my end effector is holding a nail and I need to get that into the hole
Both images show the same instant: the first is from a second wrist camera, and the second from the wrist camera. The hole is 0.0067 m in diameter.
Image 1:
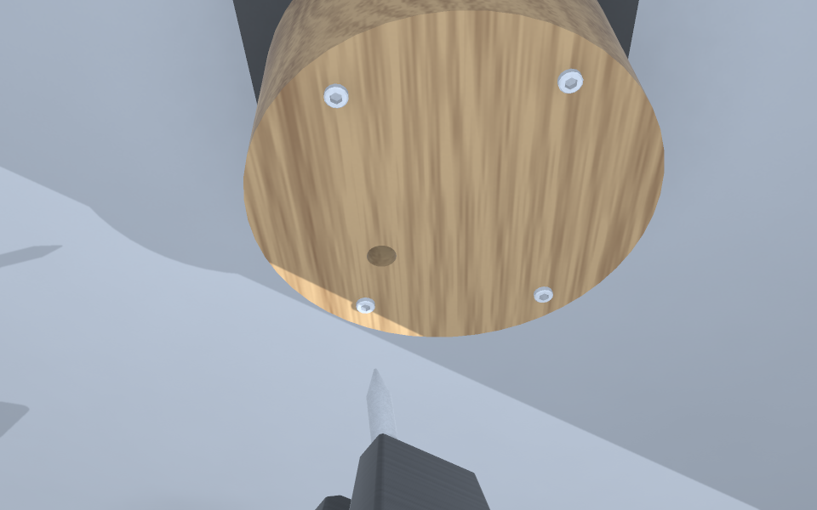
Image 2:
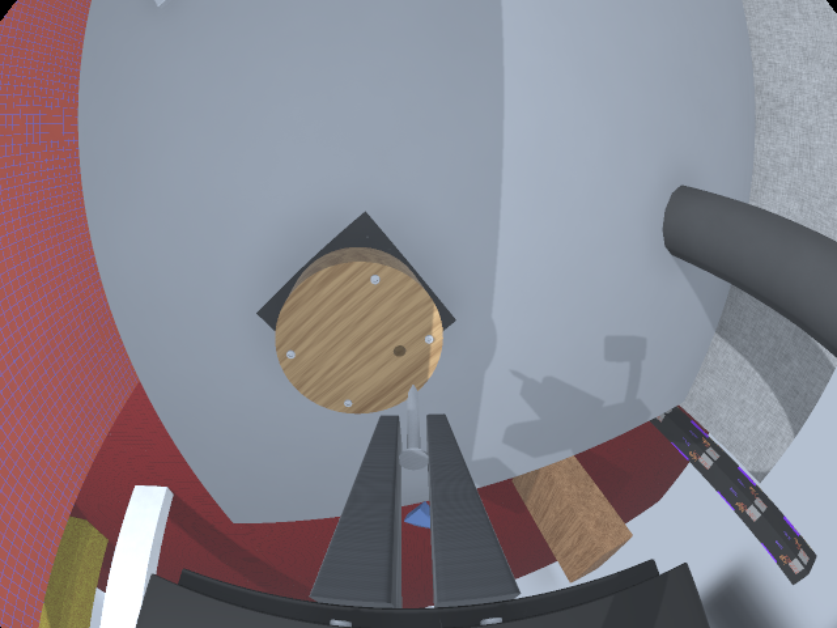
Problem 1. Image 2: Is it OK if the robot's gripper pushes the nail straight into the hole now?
No. Swing the nail's rear end 10.4° right, pivoting on its tip. Shift the nail 1.3 mm left and 1.2 mm to the near side. Then slide it straight in.

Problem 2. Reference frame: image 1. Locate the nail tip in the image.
(375, 369)

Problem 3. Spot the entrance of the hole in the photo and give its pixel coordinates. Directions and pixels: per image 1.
(381, 256)

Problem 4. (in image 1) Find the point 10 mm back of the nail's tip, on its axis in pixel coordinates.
(380, 408)

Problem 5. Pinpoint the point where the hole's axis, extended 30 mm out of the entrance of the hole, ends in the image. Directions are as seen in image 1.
(383, 364)

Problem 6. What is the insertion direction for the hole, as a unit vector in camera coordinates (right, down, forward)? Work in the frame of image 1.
[-0.04, -0.70, 0.71]

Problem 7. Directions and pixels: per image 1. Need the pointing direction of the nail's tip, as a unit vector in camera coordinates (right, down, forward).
[-0.13, -0.58, 0.81]

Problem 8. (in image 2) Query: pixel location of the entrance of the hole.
(399, 351)

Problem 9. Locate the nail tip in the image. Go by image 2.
(413, 384)

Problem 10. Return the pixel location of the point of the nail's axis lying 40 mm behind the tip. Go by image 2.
(413, 451)

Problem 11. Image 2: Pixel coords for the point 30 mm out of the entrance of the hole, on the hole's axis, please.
(409, 382)

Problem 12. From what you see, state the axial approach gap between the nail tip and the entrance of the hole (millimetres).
30.7 mm

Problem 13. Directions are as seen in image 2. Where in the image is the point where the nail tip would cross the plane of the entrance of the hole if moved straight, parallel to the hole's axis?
(402, 352)

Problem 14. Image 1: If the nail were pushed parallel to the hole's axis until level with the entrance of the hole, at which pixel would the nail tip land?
(374, 258)

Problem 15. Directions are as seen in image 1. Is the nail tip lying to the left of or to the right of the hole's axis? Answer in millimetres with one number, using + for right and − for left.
-1.5

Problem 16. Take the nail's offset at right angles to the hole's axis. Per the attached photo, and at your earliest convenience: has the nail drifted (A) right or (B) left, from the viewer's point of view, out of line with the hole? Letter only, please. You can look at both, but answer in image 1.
B
